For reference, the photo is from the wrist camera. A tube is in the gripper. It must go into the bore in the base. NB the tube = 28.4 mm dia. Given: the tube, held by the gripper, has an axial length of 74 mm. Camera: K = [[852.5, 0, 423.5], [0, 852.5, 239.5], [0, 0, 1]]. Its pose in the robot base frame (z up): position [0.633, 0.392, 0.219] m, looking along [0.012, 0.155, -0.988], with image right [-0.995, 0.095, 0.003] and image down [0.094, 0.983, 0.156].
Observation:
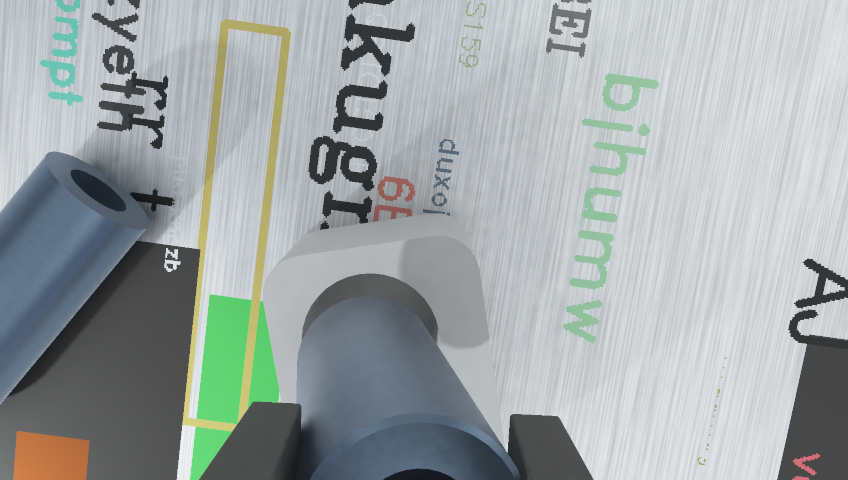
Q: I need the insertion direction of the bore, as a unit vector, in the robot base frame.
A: [0.00, 0.00, -1.00]
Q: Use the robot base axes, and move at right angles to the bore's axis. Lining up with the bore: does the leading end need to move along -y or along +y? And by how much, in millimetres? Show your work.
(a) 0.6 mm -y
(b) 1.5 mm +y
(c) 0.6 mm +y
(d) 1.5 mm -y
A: Move right ≈ -0.3 mm, along [-0.95, 0.30, 0.00]
Move farther from the camera ≈ -1.5 mm, along [0.30, 0.95, 0.00]
y: -0.3 × 0.3 + -1.5 × 0.95 = -1.5 mm
=> d
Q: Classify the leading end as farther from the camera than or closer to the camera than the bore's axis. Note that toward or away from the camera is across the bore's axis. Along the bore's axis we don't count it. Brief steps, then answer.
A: Leading end at (367, 364), bore at (370, 341)
Gap along the axis ≈ 12.1 mm
Pushed straight in, it lands at (370, 347)
Its miss has a component of 6.7 px farther from the camera
Scale that way ≈ 4.44 px/mm
Offset = 6.7 / 4.44 = 1.5 mm
=> Farther
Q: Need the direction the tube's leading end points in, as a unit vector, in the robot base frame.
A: [0.14, 0.02, -0.99]
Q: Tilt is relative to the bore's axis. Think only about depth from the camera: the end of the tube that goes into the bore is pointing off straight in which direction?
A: Away from the camera
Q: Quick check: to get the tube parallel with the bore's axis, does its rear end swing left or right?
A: Left
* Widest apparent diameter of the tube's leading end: 139 px
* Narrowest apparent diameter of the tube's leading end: 133 px
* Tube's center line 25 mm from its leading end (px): (378, 402)
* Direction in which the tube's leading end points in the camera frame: [-0.15, -0.13, 0.98]
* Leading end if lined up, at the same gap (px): (367, 357)
